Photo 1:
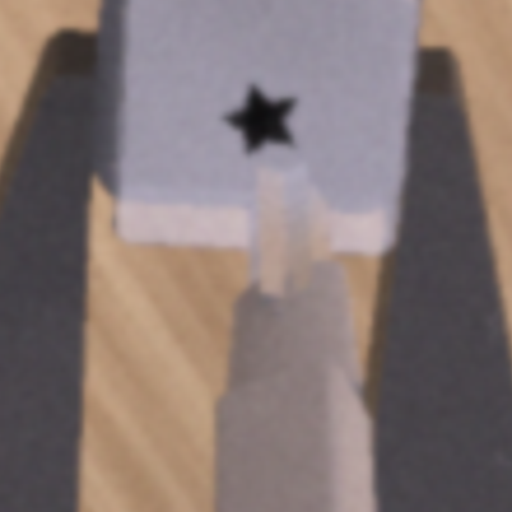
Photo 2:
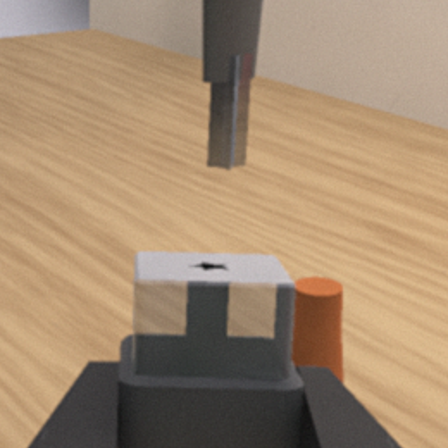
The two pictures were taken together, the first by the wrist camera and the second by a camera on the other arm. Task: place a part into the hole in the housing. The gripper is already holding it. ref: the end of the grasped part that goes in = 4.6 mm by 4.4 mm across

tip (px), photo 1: [286, 192]
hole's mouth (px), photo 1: [262, 120]
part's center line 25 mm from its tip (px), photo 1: [293, 453]
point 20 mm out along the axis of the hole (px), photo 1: [273, 241]
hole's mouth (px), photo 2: [210, 266]
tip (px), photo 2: [224, 164]
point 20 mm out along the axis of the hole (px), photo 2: [218, 93]
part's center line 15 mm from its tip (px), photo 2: [231, 32]
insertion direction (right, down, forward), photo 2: [-0.03, 0.98, 0.22]
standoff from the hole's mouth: 1.2 cm
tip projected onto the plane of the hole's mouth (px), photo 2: [219, 266]
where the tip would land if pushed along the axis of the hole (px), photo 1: [279, 122]

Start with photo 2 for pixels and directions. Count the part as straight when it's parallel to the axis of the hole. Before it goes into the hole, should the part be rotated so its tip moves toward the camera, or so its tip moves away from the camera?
It should be rotated so its tip moves toward the camera.

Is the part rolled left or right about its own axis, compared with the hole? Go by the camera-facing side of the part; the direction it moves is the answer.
right

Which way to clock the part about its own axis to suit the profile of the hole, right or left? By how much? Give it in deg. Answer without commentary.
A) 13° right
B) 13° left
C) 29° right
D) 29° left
D

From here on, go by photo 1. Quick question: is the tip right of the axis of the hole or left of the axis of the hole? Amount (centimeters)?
right, 0.1 cm
